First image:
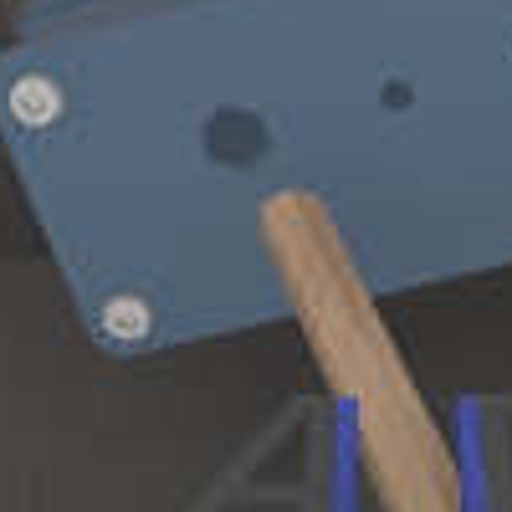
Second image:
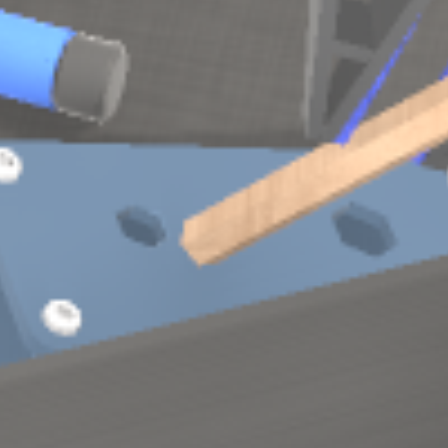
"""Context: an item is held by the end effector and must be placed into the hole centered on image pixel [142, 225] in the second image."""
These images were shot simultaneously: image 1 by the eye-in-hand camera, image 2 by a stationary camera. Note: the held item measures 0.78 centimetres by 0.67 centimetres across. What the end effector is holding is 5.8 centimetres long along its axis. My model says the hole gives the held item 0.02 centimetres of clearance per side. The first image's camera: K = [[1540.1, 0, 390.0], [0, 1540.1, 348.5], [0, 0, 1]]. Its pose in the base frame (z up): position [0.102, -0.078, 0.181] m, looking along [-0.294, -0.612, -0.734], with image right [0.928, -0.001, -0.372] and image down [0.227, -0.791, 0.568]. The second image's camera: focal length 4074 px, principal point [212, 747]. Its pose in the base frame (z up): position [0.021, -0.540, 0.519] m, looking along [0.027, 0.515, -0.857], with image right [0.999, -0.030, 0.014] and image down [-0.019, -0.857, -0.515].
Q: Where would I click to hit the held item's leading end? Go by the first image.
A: [289, 215]

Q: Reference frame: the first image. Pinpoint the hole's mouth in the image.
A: [234, 138]

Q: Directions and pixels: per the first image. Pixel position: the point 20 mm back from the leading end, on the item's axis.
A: [345, 333]

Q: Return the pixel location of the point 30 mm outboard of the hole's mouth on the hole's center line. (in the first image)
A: [207, 263]

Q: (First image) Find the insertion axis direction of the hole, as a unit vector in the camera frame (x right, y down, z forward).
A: [0.00, -0.52, 0.85]

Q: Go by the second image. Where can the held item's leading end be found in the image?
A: [199, 242]

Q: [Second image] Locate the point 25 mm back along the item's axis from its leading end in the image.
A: [318, 178]

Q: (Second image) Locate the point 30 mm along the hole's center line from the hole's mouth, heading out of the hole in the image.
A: [220, 83]

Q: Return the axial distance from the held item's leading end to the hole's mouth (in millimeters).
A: 5.6

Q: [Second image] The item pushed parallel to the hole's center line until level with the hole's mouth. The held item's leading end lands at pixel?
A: [185, 268]

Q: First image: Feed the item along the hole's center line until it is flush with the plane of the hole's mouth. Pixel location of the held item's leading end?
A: [292, 193]

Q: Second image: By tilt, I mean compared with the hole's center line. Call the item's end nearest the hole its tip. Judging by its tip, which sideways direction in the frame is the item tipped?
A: Left

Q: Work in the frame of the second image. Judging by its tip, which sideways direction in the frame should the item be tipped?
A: Right

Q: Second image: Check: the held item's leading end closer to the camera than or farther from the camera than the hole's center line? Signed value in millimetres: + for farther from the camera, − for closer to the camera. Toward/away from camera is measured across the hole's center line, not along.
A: -3.7

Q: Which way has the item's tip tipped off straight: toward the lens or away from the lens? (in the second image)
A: Away from the lens, by 5°.

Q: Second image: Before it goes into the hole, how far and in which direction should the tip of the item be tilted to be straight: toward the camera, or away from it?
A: 5° toward the camera

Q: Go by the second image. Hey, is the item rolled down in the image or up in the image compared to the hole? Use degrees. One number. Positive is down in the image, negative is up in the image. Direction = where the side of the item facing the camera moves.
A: -15

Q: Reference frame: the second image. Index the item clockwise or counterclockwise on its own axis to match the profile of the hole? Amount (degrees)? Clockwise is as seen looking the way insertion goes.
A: 15 degrees counterclockwise
